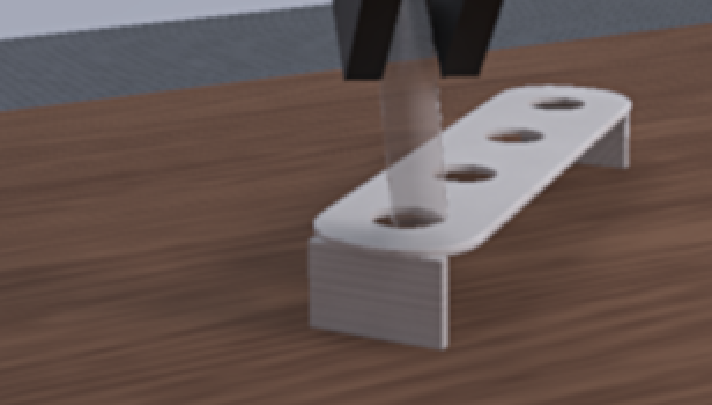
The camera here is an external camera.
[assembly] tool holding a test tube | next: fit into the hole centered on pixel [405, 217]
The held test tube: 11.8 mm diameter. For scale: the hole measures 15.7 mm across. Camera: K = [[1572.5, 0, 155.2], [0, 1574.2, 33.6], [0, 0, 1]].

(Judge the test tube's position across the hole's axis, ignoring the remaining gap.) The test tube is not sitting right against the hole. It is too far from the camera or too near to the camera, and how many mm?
Too near to the camera, by 17 mm.
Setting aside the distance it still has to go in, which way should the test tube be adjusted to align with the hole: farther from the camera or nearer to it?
Farther
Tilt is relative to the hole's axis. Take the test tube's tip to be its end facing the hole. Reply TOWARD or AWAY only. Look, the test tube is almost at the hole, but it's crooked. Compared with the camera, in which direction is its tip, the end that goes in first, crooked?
TOWARD
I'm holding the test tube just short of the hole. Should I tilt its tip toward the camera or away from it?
Away from the camera.
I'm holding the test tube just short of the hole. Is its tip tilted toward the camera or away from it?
Toward the camera.
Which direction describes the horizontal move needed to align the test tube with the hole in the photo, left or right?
Left
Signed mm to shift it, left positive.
3 mm
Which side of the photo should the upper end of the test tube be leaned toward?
The right.
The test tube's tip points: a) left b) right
b
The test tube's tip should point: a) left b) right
a
